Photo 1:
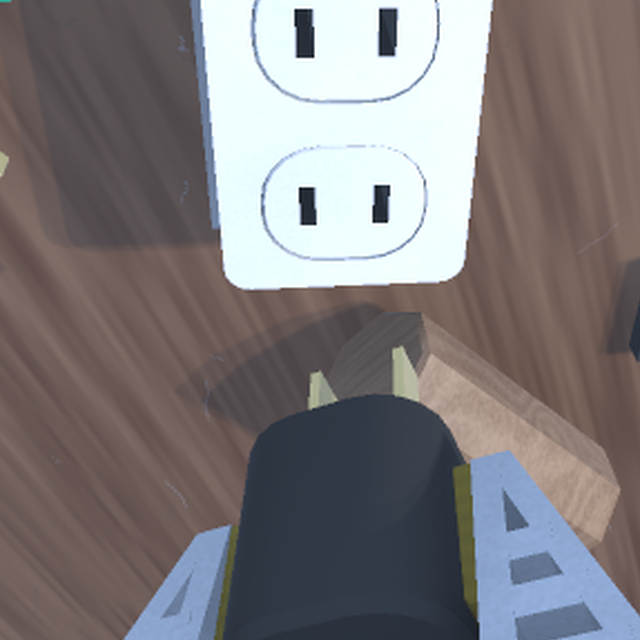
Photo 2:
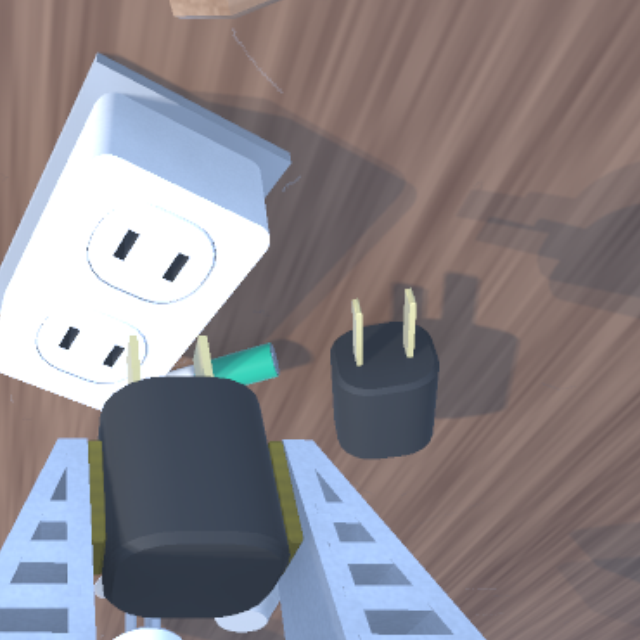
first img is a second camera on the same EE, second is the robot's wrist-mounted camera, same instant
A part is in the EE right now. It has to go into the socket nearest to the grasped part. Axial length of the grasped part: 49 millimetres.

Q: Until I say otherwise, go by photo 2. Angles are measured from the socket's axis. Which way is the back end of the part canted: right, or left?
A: It's canted right.
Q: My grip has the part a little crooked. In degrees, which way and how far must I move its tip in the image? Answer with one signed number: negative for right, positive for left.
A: -5°
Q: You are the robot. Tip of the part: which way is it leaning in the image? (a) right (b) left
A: b
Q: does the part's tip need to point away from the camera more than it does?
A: yes
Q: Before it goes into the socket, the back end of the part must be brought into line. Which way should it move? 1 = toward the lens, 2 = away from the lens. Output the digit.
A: 1
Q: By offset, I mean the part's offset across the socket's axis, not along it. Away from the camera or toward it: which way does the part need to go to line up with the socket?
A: away
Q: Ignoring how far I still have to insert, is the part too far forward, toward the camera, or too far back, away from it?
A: It's too far forward.
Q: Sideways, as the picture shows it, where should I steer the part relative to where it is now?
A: Further left
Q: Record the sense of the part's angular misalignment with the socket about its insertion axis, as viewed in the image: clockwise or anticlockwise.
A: anticlockwise
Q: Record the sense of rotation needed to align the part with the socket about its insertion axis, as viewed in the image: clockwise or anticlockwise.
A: clockwise
